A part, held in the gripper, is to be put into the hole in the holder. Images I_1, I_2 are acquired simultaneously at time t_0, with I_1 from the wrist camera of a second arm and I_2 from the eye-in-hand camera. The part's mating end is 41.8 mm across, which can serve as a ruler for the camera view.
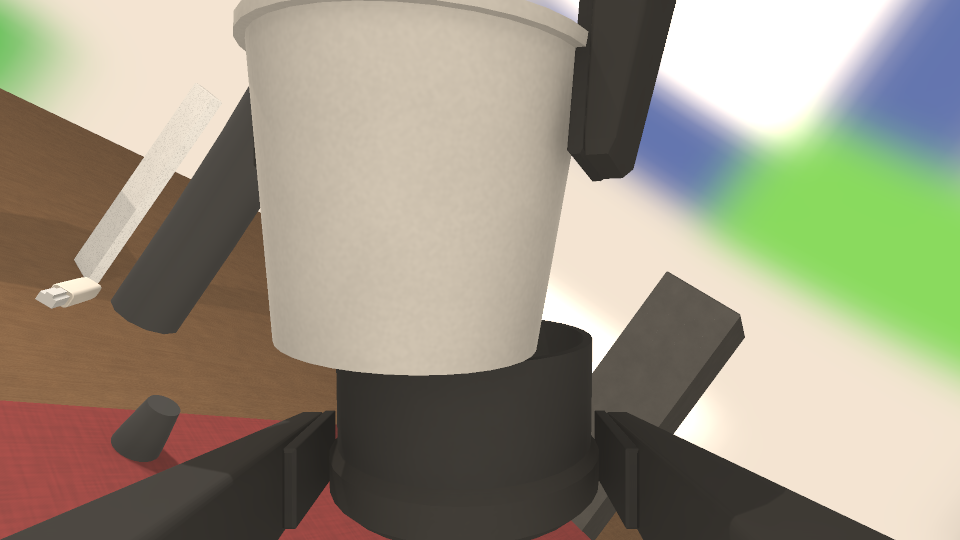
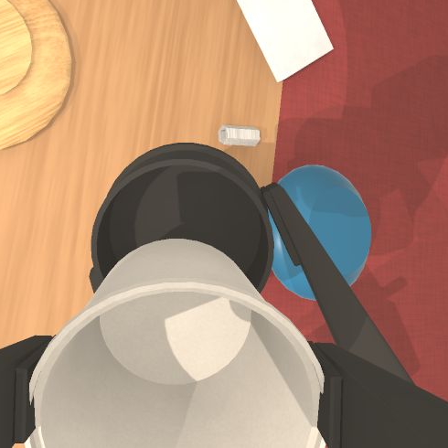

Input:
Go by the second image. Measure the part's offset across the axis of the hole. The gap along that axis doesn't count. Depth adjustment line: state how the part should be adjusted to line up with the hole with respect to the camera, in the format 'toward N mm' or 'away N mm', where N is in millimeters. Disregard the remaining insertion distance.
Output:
toward 17.2 mm
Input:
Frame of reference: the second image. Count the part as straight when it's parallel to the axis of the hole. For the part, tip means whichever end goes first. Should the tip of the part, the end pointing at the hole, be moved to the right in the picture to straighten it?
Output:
Yes
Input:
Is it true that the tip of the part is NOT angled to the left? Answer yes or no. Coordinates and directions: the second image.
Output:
no
